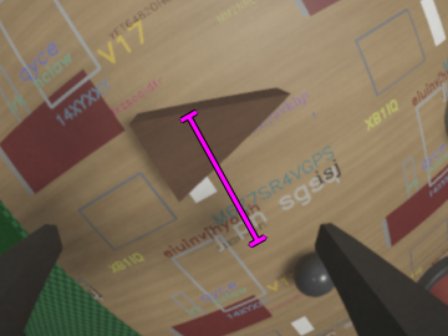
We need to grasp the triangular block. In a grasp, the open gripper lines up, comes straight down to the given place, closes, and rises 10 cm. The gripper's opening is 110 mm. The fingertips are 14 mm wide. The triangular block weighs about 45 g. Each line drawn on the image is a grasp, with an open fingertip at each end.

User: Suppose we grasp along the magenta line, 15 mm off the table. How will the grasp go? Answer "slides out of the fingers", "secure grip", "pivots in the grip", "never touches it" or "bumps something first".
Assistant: bumps something first
